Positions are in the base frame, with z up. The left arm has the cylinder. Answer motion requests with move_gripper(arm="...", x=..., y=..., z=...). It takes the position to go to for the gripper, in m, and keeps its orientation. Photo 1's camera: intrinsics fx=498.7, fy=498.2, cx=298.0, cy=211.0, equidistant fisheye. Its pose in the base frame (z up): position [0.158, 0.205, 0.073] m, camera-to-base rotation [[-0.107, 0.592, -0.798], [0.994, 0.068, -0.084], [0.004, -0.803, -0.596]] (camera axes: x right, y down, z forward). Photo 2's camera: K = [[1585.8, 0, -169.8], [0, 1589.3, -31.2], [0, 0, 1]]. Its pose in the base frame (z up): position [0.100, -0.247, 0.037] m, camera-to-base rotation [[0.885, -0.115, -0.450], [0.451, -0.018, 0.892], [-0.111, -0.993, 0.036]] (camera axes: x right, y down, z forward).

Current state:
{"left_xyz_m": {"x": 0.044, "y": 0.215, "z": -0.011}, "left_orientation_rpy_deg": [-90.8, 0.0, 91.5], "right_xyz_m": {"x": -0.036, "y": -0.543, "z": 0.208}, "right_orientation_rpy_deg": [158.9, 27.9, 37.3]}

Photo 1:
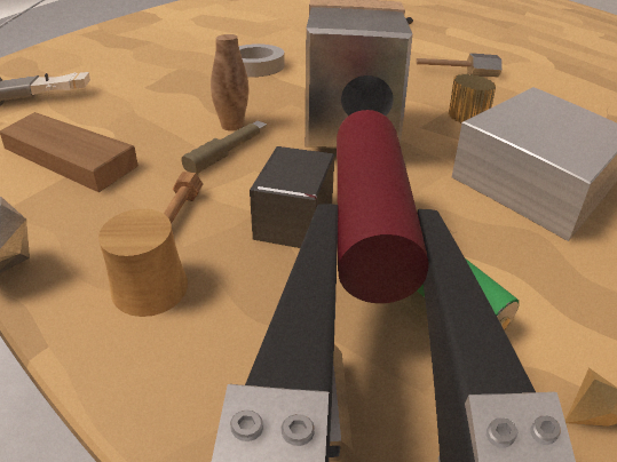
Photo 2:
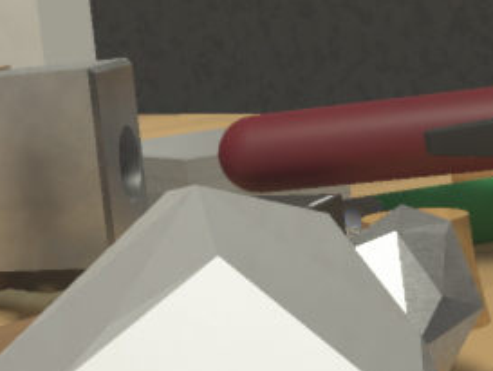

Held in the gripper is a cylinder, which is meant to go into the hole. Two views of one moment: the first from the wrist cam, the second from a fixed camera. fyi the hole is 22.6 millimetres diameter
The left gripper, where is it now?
{"x": 0.044, "y": 0.215, "z": -0.011}
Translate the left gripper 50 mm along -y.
move_gripper(arm="left", x=0.044, y=0.165, z=-0.011)
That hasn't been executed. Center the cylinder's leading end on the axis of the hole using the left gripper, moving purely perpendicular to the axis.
move_gripper(arm="left", x=0.044, y=0.217, z=-0.011)
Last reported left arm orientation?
[-90.8, 0.0, 91.5]
